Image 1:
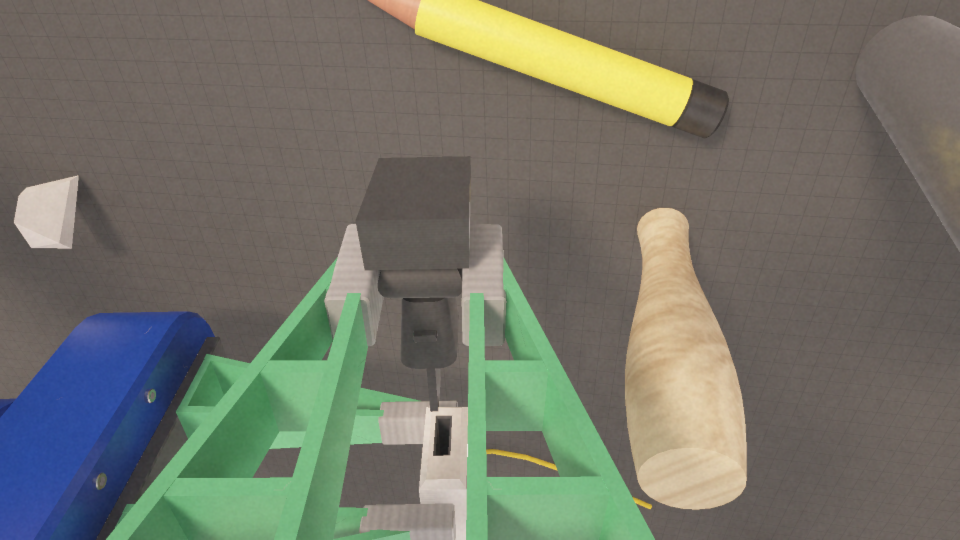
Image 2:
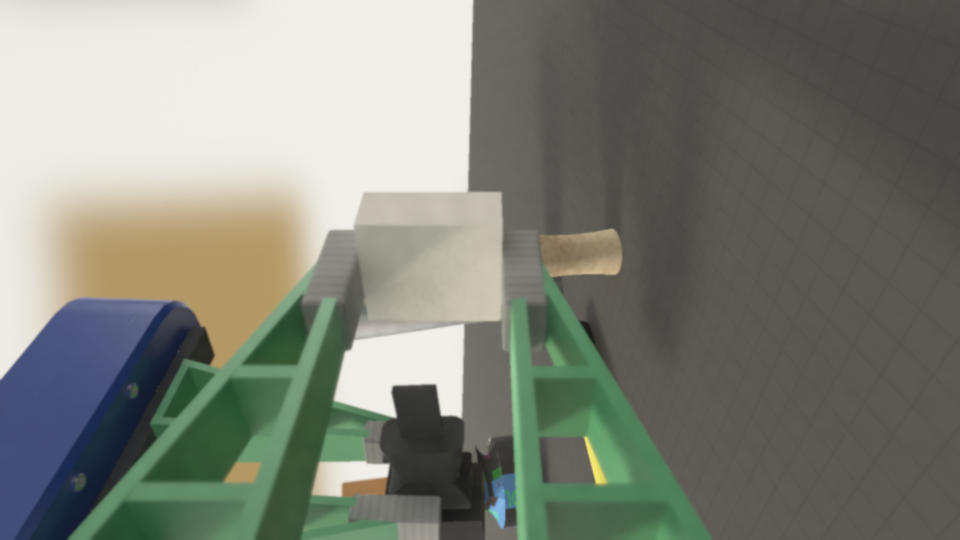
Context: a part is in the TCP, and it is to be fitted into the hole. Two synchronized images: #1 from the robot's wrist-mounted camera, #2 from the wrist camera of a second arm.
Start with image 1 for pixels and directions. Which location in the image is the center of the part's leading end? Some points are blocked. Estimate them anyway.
(435, 395)
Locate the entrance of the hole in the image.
(442, 434)
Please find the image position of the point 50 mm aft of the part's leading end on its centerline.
(423, 242)
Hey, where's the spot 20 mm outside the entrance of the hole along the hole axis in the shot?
(440, 392)
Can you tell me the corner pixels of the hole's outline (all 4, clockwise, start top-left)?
(437, 417), (449, 417), (448, 453), (435, 453)
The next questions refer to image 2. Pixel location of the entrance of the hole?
(446, 309)
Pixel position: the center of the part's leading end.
(413, 387)
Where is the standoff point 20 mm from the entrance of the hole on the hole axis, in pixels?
(449, 363)
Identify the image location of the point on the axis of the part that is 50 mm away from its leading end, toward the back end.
(432, 487)
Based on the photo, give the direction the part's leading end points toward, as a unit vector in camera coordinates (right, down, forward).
[-0.06, -0.80, -0.60]
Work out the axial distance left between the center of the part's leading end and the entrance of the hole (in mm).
29.9 mm
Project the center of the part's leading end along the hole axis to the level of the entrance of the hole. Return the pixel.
(405, 310)
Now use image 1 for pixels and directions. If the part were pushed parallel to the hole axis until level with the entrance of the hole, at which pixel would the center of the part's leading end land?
(440, 462)
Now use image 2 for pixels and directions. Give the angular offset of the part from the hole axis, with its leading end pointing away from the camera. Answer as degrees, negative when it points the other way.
1
